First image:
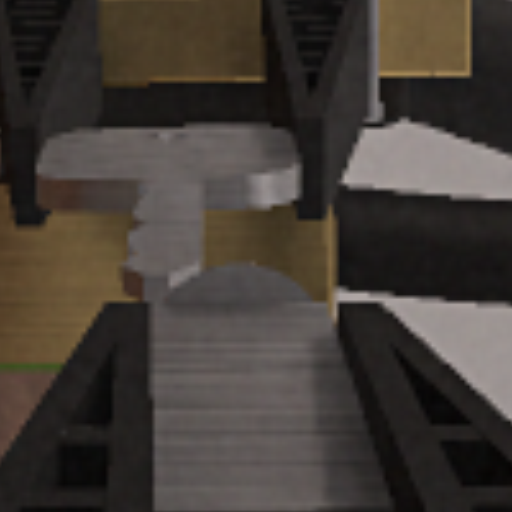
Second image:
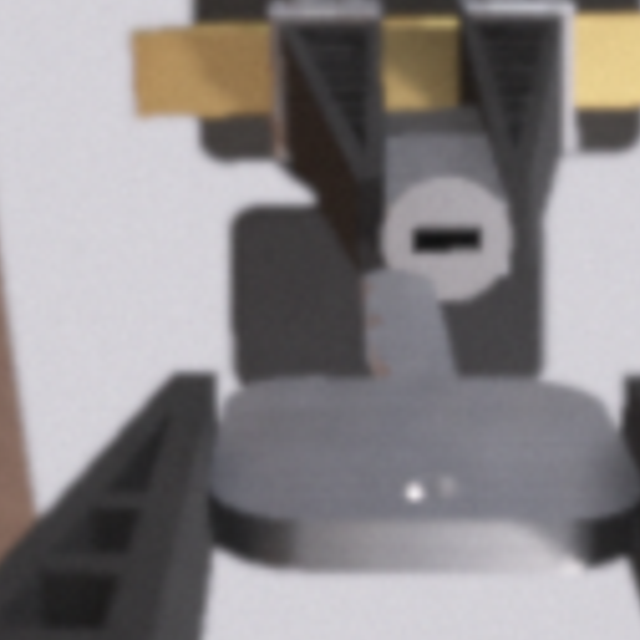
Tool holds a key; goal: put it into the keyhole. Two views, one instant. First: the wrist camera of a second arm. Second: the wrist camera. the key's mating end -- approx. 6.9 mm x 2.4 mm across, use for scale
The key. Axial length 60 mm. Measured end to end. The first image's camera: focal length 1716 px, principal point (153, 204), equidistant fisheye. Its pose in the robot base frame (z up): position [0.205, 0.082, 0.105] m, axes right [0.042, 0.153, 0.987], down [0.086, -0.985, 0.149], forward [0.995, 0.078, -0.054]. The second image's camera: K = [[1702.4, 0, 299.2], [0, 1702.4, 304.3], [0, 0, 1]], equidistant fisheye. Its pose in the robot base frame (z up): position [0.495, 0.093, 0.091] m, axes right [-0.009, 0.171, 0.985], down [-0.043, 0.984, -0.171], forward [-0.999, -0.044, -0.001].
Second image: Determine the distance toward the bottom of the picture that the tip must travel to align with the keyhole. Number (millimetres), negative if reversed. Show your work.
Tip at (393, 282), keyhole at (446, 239)
Gap along the axis ≈ 15.7 mm
Pushed straight in, it lands at (392, 238)
Its miss has a component of 0.3 px toward the top of the picture
Scale that way ≈ 9.61 px/mm
Offset = 0.3 / 9.61 = 0.0 mm
Final answer: 0.0
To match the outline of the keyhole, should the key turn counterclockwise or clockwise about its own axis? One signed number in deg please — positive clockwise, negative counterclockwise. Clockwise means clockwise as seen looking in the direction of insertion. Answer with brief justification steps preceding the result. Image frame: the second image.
Across its tip, its midline runs from (382, 282) to (404, 282)
Matched to the keyhole, that would run from (382, 282) to (404, 281)
So it's rolled about 2° clockwise
Final answer: -2
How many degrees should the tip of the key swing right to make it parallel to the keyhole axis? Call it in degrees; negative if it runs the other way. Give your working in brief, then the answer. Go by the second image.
Tip at (393, 282)
50 mm back along its center line: (423, 482)
If it were straight, that would be at (397, 501)
The difference has a component of 24.9 px right
At about 15.65 px/mm, that's 24.9 / 15.65 = 1.6 mm
Its tail end leans asin(1.6 / 50) = 2° that way, so its tip points left
Final answer: 2
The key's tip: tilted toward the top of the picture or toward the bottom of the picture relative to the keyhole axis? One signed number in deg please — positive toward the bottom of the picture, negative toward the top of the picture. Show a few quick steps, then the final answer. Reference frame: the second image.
Tip at (393, 282)
50 mm back along its center line: (423, 482)
If it were straight, that would be at (397, 501)
The difference has a component of 19.0 px toward the top of the picture
At about 14.36 px/mm, that's 19.0 / 14.36 = 1.3 mm
Its tail end leans asin(1.3 / 50) = 1° that way, so its tip points toward the bottom of the picture
Final answer: 1
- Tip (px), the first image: (157, 288)
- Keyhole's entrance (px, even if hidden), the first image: (237, 352)
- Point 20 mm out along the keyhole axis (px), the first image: (224, 270)
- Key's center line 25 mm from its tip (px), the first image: (164, 214)
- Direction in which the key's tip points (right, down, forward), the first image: [-0.03, 0.23, -0.97]
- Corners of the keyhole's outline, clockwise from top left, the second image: (410, 227), (482, 225), (482, 251), (411, 253)
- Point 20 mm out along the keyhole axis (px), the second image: (455, 296)
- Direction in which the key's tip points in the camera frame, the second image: [0.01, -0.27, 0.96]
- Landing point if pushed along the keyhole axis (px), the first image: (158, 355)
